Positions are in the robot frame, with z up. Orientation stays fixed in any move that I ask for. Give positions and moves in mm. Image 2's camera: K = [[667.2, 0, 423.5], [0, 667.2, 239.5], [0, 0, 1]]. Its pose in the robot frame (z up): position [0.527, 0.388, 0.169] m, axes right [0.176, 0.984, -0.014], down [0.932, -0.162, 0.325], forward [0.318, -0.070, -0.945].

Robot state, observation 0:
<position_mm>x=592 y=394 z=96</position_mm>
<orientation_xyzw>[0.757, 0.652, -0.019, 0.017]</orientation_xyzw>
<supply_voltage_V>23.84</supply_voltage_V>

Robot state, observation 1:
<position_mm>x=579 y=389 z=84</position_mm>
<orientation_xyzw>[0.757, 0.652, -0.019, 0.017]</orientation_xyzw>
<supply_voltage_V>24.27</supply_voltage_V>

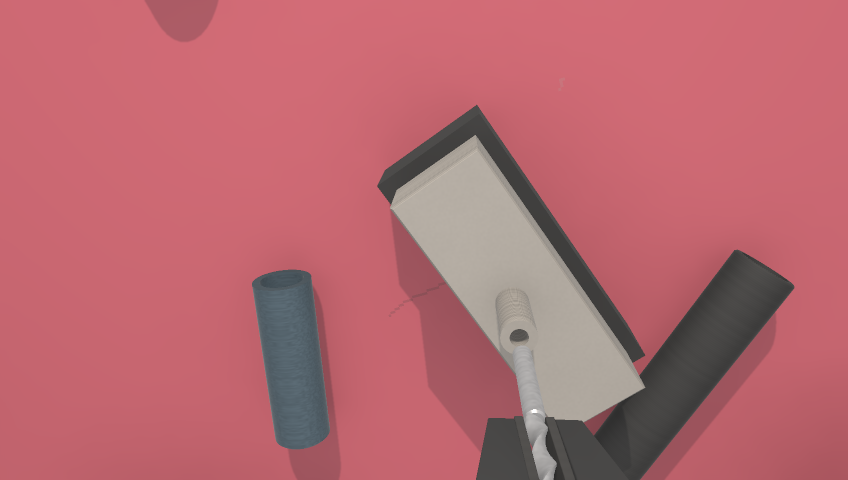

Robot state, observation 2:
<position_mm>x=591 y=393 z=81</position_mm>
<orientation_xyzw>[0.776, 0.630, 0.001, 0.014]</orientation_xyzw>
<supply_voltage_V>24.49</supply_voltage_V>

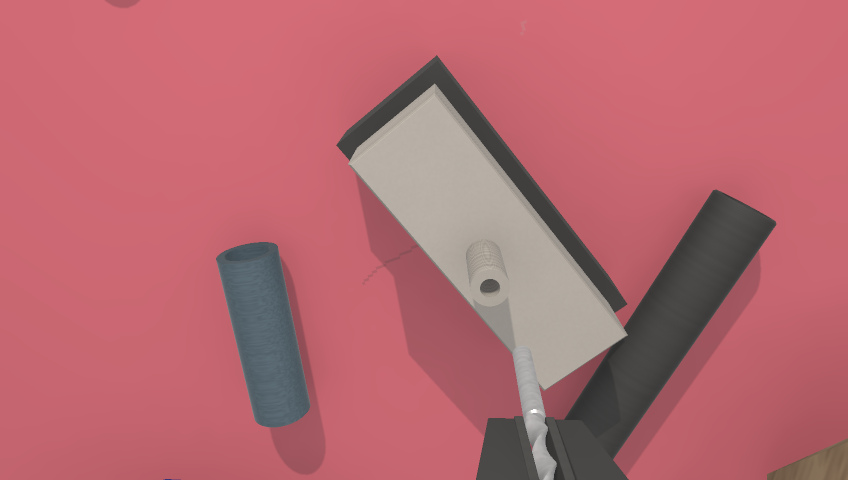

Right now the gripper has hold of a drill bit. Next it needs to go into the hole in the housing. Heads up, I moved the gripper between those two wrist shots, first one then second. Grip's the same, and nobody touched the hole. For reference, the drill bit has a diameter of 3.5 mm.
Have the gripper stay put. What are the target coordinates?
x=591 y=393 z=81
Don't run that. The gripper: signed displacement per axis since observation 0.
x=-1 y=-1 z=-15
